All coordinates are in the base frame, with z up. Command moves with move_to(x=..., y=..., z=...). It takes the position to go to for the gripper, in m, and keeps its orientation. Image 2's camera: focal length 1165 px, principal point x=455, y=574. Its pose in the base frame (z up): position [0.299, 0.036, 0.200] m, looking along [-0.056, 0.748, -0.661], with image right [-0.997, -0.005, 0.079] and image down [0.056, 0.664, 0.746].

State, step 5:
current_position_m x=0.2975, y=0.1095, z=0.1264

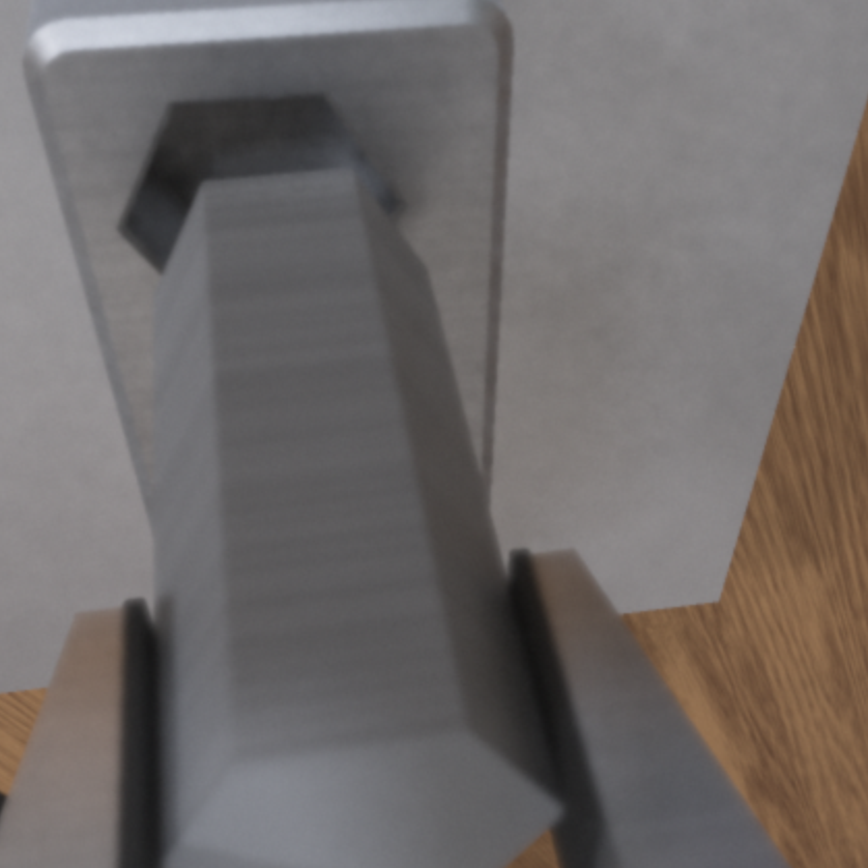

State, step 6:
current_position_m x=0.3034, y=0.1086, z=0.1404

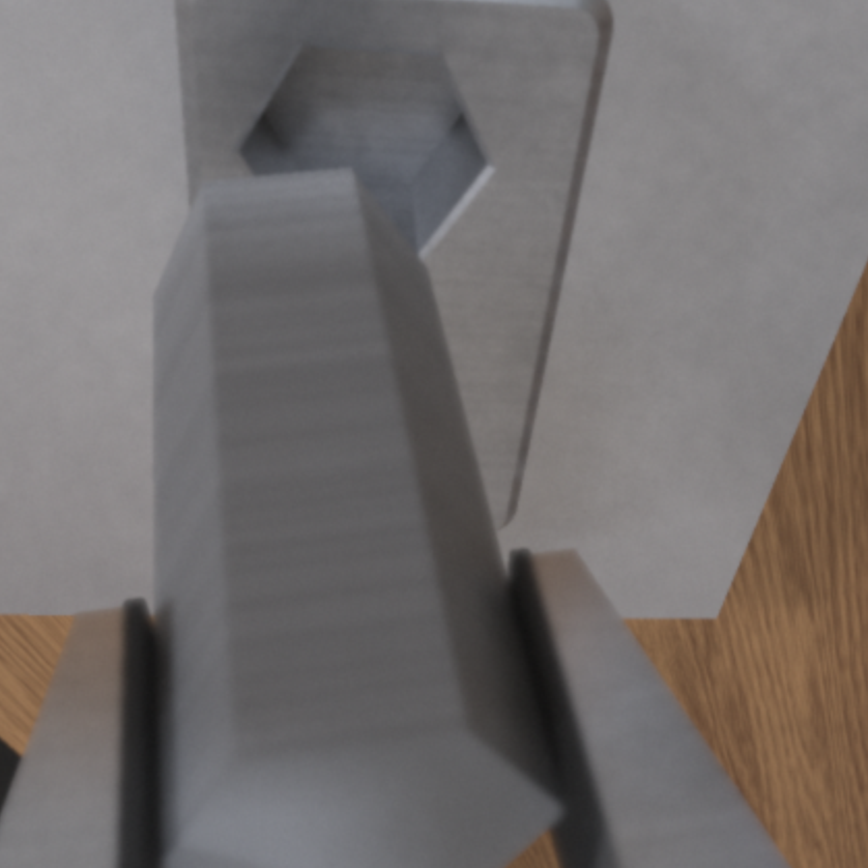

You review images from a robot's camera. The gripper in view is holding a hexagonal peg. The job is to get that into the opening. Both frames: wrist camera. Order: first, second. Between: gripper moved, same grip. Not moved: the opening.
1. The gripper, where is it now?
x=0.3034, y=0.1086, z=0.1404
